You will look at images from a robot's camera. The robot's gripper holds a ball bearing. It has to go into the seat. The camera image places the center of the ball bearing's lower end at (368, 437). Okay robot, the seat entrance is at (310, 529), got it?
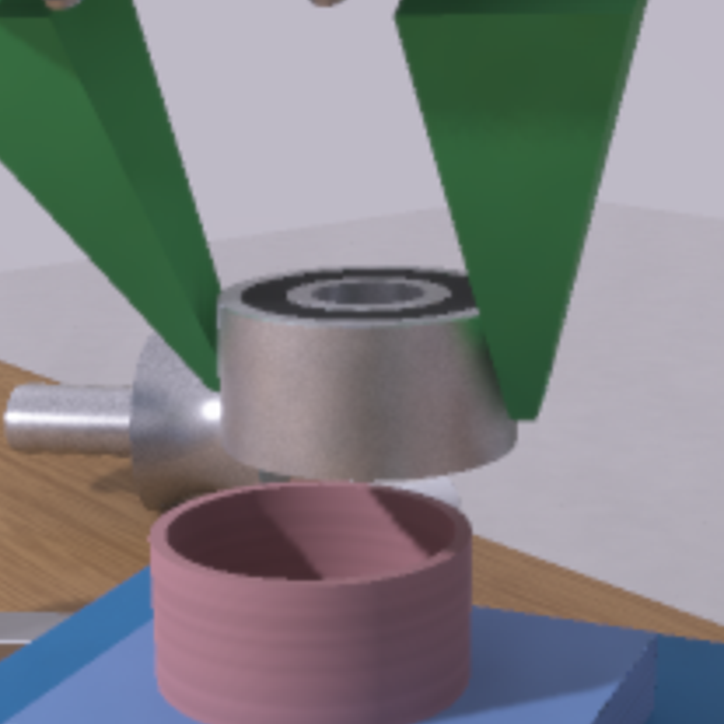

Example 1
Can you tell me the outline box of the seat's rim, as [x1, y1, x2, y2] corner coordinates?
[166, 485, 455, 580]
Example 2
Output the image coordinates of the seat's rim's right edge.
(455, 527)
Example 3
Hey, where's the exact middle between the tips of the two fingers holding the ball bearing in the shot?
(373, 396)
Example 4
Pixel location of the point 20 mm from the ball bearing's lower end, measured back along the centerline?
(368, 308)
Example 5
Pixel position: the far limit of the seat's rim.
(312, 485)
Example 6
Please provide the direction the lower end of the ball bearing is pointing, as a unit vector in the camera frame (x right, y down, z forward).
[0.03, 0.93, 0.35]
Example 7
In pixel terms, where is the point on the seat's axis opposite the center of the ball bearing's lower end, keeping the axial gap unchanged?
(308, 438)
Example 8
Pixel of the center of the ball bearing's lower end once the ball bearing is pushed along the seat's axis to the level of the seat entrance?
(369, 528)
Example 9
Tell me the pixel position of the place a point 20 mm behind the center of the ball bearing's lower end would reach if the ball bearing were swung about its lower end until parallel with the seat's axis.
(368, 308)
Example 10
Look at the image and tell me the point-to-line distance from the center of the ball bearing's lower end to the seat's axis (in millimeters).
9.2 mm
